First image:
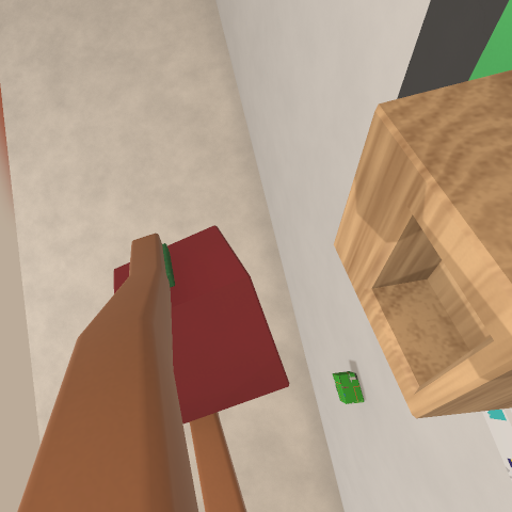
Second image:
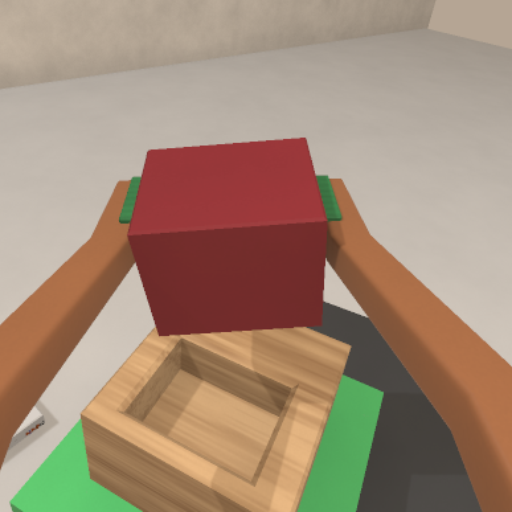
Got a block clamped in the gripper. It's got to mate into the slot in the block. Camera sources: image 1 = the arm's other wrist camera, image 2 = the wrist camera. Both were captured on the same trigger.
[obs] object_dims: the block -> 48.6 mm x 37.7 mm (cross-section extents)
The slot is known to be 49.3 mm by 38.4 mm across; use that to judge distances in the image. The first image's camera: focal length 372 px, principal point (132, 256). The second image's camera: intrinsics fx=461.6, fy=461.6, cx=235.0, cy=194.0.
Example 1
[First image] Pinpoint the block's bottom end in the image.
(251, 301)

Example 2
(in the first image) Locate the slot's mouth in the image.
(410, 306)

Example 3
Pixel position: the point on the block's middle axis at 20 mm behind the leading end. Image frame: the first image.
(199, 322)

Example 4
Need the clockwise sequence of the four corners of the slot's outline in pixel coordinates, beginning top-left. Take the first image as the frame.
(406, 213), (484, 335), (413, 387), (366, 289)

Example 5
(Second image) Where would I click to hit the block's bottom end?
(238, 283)

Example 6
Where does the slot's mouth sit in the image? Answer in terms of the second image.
(211, 396)

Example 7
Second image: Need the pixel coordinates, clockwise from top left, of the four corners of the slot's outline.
(181, 334), (292, 385), (251, 477), (123, 408)

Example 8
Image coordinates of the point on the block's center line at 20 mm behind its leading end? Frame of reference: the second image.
(233, 240)

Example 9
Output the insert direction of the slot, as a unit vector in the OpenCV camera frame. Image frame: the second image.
[-0.08, 0.85, 0.52]

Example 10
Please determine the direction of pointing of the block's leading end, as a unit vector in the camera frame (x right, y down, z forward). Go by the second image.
[0.08, 0.78, 0.62]

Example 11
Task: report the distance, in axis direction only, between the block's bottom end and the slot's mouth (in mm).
47

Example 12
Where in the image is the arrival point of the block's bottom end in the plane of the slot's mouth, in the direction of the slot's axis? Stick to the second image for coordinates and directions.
(228, 375)

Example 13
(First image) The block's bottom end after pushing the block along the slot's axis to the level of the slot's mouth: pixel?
(395, 276)

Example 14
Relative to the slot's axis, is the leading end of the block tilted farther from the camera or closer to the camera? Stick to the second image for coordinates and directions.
Farther

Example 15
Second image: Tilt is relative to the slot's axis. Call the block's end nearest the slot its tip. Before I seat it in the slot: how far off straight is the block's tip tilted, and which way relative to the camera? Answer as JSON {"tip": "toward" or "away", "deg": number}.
{"tip": "away", "deg": 7.8}

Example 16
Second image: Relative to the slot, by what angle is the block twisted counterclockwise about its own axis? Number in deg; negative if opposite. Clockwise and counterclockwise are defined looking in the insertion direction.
26.8

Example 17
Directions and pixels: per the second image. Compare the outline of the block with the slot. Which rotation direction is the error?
Counterclockwise

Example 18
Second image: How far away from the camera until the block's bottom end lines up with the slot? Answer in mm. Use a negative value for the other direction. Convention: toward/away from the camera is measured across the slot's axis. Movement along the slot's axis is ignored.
-9

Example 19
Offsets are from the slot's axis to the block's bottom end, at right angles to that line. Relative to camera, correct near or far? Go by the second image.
Near

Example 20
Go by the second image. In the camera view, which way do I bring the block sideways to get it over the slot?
To the left

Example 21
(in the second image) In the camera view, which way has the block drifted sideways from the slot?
To the right
